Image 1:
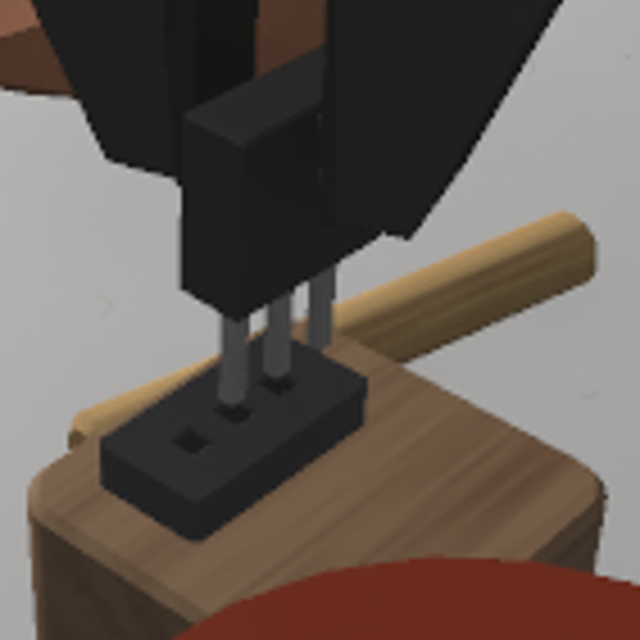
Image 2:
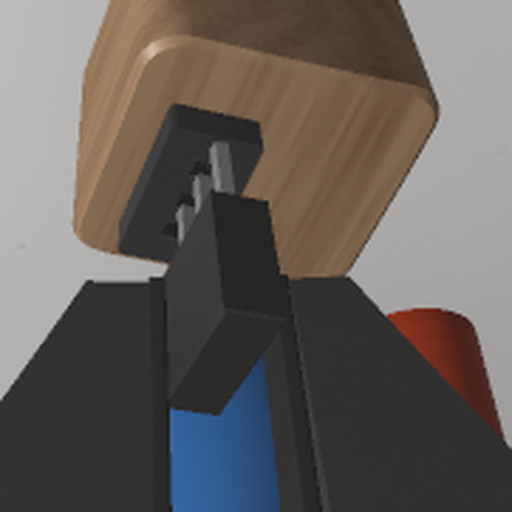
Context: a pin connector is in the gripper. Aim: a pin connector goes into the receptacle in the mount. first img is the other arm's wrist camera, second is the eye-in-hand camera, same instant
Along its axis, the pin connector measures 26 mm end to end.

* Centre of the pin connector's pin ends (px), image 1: [276, 370]
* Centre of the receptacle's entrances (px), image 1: [236, 410]
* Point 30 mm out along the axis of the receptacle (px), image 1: [242, 76]
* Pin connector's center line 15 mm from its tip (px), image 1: [284, 215]
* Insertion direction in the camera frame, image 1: [0.01, 0.79, 0.62]
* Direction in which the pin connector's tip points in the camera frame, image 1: [-0.01, 0.78, 0.63]
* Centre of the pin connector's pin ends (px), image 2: [202, 179]
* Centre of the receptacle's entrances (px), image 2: [188, 202]
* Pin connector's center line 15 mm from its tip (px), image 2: [212, 280]
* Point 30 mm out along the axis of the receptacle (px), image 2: [200, 417]
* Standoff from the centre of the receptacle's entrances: 1 mm
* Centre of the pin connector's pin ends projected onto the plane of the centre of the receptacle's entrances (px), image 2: [201, 172]
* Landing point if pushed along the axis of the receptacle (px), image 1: [275, 382]
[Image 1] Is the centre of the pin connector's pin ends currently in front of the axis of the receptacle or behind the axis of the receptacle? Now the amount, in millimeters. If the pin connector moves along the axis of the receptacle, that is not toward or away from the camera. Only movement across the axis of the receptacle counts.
4 mm behind
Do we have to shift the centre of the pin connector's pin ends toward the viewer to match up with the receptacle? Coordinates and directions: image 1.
Yes
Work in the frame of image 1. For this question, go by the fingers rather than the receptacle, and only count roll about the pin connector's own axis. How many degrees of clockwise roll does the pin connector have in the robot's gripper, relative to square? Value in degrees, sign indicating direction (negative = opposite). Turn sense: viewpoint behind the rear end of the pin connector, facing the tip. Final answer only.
19
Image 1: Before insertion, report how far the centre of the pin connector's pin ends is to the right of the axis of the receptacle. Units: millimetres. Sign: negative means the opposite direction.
3
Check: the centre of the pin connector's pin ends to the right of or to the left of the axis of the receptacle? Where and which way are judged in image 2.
Right
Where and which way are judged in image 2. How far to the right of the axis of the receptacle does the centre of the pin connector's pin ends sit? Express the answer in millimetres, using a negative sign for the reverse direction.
2
